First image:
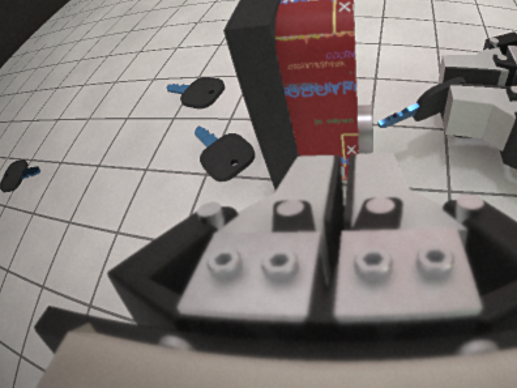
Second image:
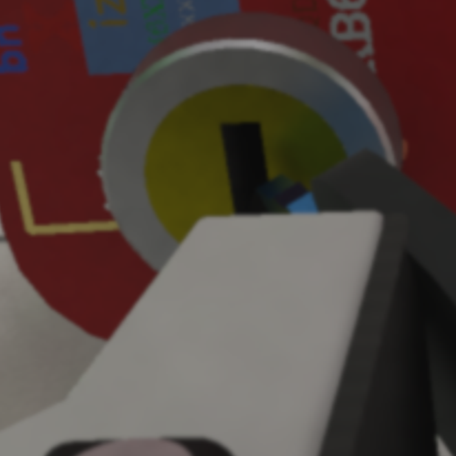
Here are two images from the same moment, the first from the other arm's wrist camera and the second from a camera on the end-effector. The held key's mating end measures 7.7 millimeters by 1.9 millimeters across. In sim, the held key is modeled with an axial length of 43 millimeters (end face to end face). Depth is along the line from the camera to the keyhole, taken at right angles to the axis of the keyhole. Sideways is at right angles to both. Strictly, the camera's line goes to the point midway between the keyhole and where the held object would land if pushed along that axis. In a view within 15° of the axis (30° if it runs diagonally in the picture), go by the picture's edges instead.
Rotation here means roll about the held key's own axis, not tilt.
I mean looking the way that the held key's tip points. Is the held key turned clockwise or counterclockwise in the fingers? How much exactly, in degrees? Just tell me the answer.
Counterclockwise, 19 degrees
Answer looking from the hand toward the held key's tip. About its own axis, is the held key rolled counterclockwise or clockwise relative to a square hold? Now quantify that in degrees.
Counterclockwise, 19 degrees
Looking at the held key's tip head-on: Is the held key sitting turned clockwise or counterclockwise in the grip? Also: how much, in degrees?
Clockwise, 19 degrees
